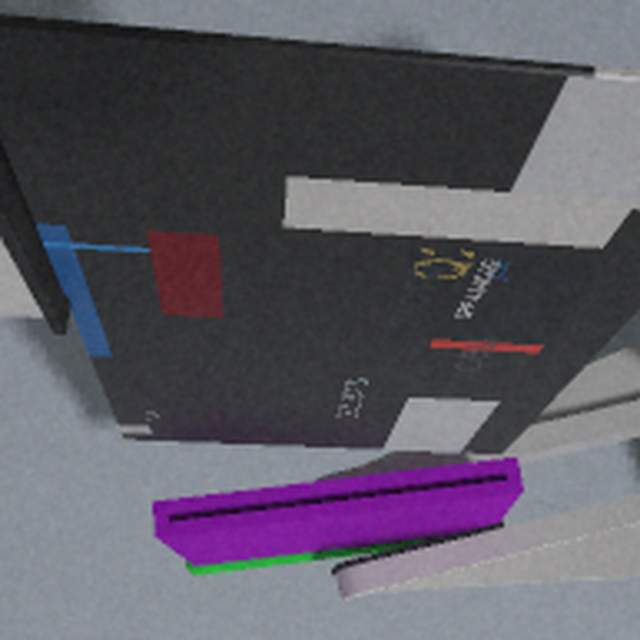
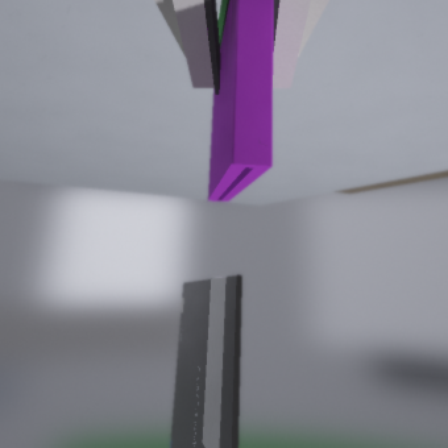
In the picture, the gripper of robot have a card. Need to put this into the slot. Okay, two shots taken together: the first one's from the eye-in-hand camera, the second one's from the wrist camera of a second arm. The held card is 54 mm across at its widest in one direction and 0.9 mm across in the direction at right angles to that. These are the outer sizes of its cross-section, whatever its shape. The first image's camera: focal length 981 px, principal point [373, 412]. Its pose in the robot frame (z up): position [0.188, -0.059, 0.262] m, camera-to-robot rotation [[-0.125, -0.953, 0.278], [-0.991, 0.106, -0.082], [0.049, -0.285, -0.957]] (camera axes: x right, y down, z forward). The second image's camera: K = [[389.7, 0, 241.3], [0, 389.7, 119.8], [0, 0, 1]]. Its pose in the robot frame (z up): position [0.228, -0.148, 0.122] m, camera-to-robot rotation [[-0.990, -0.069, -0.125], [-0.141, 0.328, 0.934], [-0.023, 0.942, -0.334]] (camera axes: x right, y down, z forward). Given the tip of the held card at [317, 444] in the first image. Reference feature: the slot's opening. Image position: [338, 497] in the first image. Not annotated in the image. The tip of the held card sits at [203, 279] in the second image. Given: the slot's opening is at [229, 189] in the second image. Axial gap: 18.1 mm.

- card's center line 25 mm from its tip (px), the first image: [332, 387]
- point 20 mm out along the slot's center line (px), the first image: [334, 469]
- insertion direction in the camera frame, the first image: [0.00, 0.28, 0.96]
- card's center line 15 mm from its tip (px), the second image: [198, 366]
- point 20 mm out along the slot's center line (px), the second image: [225, 291]
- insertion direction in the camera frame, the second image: [0.03, -0.96, 0.29]
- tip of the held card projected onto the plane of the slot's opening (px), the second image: [208, 189]
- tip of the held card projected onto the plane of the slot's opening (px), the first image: [323, 472]

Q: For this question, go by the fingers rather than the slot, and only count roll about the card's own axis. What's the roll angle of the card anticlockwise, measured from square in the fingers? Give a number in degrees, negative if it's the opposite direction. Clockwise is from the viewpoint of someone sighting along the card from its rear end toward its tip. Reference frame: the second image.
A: 0

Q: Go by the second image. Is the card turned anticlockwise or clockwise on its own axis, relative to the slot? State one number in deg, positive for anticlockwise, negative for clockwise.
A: -8

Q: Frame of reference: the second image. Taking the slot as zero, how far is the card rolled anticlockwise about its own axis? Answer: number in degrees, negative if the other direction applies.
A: -8

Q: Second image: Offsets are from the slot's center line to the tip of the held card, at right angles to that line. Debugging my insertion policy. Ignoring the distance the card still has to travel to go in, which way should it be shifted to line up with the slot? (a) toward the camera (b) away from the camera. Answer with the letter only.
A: a

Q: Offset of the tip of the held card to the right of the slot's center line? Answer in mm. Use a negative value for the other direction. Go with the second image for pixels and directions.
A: -4

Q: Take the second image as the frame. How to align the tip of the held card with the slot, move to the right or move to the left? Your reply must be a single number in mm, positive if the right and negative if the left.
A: 4

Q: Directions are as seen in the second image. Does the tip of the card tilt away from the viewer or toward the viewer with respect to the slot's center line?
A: away

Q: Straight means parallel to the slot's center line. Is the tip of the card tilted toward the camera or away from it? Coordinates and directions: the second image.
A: away
